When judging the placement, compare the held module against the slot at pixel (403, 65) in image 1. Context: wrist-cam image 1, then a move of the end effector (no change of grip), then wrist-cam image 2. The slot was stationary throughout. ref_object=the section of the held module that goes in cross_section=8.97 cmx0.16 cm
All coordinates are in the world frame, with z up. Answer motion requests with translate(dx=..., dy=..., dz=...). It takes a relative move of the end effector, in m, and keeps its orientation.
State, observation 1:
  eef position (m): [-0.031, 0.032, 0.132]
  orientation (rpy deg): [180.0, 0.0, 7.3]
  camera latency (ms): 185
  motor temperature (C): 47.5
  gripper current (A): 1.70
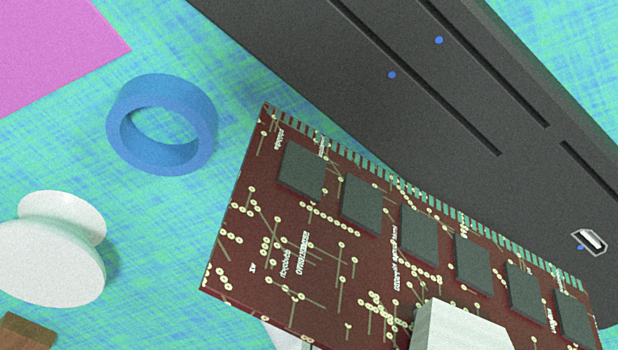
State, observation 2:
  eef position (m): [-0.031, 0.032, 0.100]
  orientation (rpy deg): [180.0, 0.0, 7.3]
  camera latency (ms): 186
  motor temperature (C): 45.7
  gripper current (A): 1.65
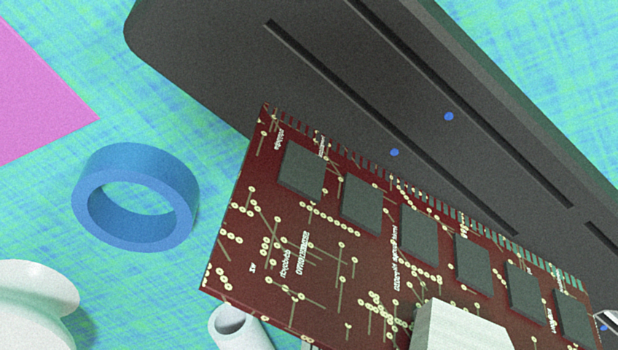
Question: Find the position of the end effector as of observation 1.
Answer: [-0.031, 0.032, 0.132]
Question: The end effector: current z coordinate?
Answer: 0.100 m
